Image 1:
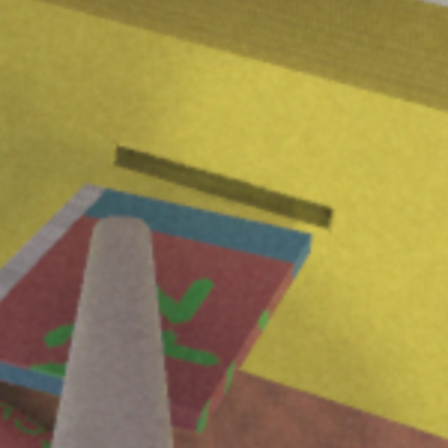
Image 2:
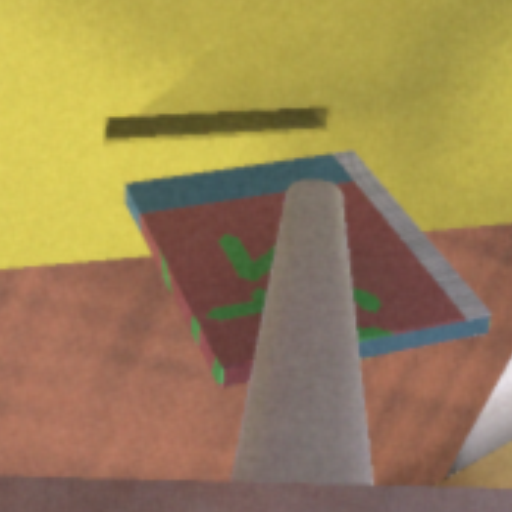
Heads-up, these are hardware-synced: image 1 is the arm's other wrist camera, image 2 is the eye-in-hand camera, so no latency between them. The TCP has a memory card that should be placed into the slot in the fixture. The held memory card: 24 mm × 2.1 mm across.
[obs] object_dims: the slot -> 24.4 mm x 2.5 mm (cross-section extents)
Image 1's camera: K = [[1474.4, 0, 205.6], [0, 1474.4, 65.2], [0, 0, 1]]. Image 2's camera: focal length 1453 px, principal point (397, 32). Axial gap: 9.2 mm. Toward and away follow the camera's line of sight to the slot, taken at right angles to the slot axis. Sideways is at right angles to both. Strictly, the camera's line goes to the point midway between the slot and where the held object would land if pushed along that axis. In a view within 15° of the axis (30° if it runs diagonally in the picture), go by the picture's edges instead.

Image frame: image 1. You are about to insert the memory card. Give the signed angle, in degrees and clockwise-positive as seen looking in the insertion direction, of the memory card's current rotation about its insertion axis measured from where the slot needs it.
-4.9°

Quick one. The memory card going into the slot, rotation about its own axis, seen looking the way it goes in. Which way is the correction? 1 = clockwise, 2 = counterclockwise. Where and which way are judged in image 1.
1

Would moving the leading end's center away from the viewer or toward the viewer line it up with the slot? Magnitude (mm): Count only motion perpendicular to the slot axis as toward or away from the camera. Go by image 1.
Away, 1.4 mm

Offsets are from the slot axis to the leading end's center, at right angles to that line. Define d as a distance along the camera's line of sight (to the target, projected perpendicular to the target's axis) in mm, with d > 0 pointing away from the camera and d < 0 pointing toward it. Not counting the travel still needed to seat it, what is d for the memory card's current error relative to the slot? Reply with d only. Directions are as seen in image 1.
-1.4

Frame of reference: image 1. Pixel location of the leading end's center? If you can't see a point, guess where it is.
(196, 216)

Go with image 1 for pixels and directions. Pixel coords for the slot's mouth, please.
(219, 187)

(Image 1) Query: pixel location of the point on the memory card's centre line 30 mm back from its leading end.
(71, 374)

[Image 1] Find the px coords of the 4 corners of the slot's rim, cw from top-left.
(115, 145), (331, 210), (327, 231), (112, 166)

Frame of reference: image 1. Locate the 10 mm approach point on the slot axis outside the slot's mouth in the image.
(186, 229)

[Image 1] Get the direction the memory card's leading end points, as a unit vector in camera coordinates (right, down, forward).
[0.34, -0.34, 0.88]

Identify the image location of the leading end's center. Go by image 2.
(241, 174)

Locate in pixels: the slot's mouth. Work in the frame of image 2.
(221, 124)

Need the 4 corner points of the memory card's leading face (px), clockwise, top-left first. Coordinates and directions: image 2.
(123, 182), (352, 149), (351, 167), (124, 201)

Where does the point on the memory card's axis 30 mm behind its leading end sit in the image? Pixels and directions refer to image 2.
(352, 337)

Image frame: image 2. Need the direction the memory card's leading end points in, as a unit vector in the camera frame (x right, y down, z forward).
[-0.40, -0.37, 0.84]

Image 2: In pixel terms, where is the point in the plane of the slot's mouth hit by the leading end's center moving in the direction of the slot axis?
(215, 135)

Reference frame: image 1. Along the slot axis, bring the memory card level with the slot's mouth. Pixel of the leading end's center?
(226, 178)
